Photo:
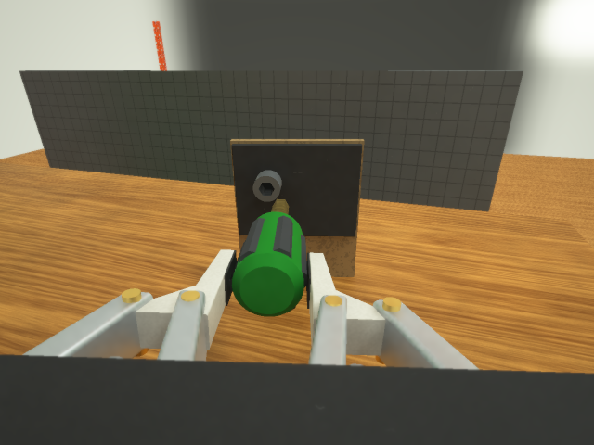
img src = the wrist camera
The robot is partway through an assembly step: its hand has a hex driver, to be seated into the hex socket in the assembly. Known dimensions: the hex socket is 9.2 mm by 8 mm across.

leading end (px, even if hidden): (280, 205)
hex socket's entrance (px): (266, 189)
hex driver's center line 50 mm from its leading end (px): (275, 240)
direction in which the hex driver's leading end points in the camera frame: [0.01, -0.34, 0.94]
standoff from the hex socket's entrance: 11.2 mm
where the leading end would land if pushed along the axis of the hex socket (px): (282, 198)

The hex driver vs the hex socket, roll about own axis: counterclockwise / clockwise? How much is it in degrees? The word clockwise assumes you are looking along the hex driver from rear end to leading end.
clockwise, 2.4°

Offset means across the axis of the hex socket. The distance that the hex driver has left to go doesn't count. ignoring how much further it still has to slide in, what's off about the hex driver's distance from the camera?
it's too far

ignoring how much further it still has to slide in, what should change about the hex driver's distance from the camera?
make it closer

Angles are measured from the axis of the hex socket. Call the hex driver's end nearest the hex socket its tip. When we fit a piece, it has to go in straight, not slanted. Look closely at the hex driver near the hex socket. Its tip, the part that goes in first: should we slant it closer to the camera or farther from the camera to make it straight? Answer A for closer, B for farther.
A

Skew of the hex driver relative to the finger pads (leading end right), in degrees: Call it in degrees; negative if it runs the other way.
0.0

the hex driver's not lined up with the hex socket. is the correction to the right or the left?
to the left
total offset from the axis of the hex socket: 10.6 mm
